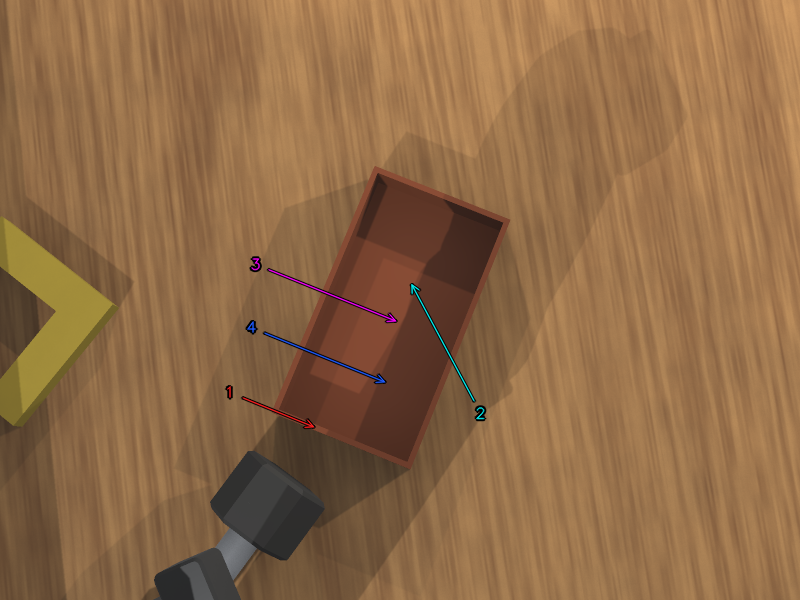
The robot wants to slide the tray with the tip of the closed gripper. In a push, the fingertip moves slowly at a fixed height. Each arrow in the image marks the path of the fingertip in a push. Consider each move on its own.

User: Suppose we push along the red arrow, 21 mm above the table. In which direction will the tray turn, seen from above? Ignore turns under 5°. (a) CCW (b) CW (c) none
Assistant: a

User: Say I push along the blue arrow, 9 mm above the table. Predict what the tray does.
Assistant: It slides, and turns counterclockwise by about 30° (seen from above).
